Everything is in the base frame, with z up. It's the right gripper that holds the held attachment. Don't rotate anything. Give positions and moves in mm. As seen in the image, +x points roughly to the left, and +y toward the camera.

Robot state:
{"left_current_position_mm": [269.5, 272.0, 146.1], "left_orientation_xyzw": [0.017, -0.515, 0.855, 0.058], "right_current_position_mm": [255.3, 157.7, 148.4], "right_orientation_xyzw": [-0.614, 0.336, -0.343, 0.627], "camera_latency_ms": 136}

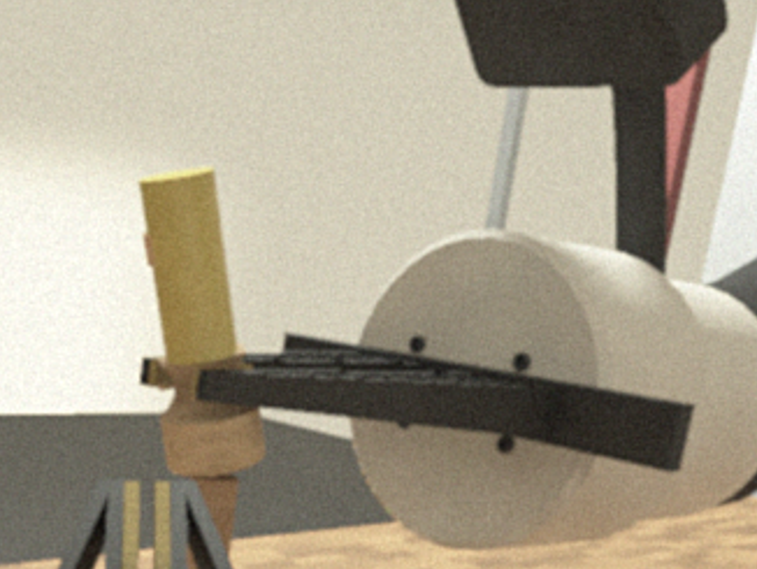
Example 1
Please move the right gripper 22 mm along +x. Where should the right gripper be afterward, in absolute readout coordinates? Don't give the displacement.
[277.3, 157.7, 148.4]
